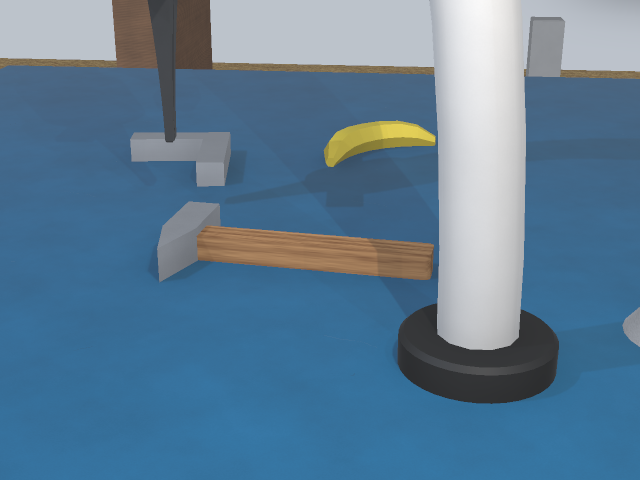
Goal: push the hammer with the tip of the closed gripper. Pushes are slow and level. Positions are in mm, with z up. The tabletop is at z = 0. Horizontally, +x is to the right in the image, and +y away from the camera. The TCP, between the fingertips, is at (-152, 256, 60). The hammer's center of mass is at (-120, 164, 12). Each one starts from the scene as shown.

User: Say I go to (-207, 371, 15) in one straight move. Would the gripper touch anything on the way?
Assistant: No.

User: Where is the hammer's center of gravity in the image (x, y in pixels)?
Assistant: (200, 237)

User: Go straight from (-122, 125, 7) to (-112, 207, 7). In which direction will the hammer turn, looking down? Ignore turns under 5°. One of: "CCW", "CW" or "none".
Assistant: CCW

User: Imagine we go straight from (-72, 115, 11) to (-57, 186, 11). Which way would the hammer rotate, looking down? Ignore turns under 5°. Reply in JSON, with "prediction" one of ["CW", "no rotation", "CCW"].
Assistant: {"prediction": "CCW"}

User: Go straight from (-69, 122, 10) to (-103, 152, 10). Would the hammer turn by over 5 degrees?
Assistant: Yes

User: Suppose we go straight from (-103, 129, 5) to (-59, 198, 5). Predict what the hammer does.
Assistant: It slides, and turns counterclockwise by about 50° (seen from above).

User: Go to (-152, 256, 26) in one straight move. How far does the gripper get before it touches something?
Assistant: All the way

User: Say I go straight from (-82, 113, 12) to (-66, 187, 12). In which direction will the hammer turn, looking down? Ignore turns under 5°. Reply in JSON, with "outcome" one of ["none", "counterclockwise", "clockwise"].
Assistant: {"outcome": "counterclockwise"}
